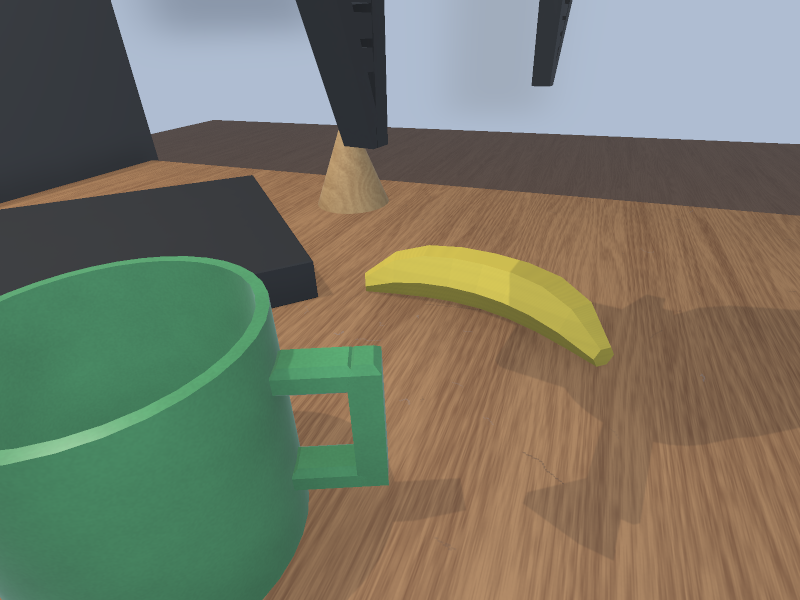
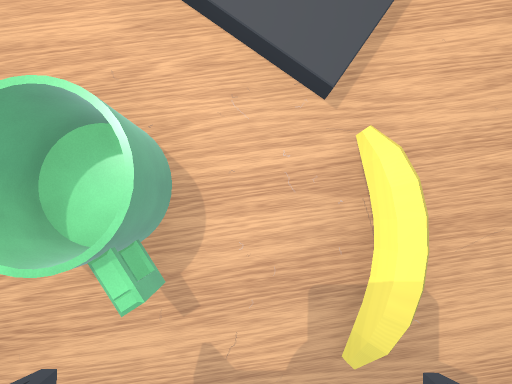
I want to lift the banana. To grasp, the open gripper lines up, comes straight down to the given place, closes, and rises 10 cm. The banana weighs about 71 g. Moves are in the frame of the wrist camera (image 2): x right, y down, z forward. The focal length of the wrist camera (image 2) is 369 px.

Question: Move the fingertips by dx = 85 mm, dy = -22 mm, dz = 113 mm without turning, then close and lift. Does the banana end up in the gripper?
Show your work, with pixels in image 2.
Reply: Open fingertips: (303, 246) and (479, 249)
Their height above the table: 8 mm
Way in: clear.
The fingers overlap it by 20 mm from their tips.
Width at the pads: 32 mm
Once gripped, the pads press on it head-on.
Weight: about 71 g
Center of mass: (391, 248), 6 mm horizontally from the middle of where it's gripped
The pads can hold that.
Answer: Yes.

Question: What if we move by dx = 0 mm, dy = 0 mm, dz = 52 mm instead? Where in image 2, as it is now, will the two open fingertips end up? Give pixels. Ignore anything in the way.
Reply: (122, 318) and (369, 321)
